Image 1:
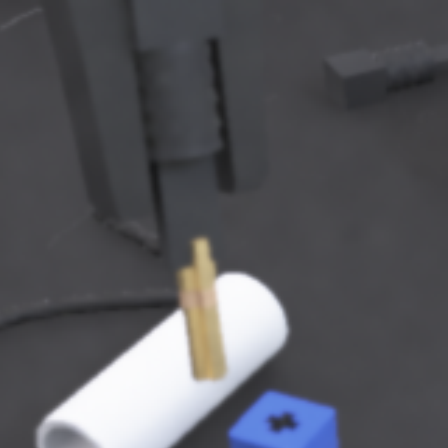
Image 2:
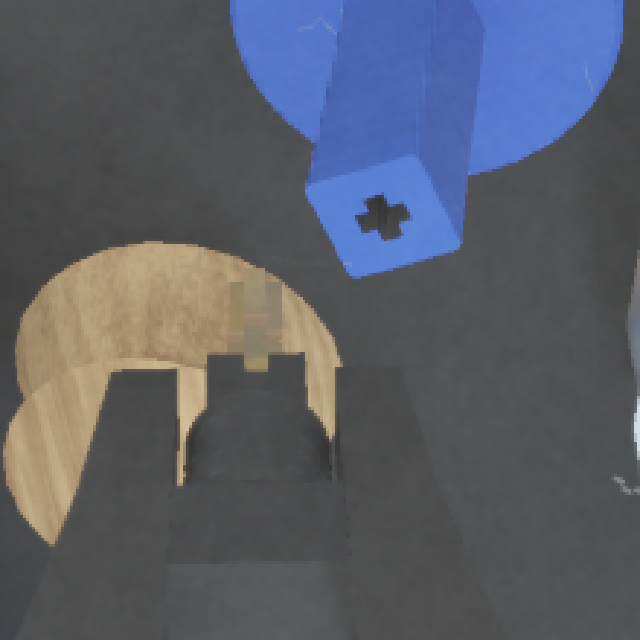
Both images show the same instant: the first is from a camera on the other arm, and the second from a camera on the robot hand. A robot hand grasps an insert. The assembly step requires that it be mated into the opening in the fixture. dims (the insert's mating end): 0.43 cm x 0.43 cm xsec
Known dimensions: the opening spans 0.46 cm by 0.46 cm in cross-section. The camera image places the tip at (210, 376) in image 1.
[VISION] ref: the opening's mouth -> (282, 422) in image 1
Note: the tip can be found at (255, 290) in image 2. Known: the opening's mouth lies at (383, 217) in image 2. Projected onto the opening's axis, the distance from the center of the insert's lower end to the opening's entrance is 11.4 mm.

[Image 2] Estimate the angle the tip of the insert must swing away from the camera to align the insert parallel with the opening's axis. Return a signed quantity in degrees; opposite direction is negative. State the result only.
-15
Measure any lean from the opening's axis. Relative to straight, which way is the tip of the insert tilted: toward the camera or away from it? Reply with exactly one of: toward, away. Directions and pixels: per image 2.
away
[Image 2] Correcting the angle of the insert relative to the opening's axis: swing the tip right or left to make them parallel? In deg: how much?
6 deg right
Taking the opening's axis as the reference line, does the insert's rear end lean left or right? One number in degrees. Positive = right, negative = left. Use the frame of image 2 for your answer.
+6
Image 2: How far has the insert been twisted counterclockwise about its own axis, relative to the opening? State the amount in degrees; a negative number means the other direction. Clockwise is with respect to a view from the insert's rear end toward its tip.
-23
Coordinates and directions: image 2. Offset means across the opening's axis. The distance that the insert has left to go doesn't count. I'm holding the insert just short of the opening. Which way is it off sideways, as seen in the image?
Left.
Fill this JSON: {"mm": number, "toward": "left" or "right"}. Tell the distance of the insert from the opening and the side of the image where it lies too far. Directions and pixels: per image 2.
{"mm": 9, "toward": "left"}
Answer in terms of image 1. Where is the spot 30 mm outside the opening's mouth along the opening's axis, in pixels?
(259, 217)
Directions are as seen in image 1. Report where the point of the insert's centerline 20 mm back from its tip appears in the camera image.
(188, 215)
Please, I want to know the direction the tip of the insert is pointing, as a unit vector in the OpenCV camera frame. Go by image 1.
[0.07, 0.93, 0.37]
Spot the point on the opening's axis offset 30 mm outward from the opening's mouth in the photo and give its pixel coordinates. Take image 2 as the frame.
(345, 456)
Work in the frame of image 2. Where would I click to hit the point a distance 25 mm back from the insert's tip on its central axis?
(257, 433)
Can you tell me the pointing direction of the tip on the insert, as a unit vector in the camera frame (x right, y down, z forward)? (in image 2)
[-0.03, -0.38, 0.93]
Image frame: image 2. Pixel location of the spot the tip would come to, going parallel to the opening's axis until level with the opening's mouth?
(273, 207)
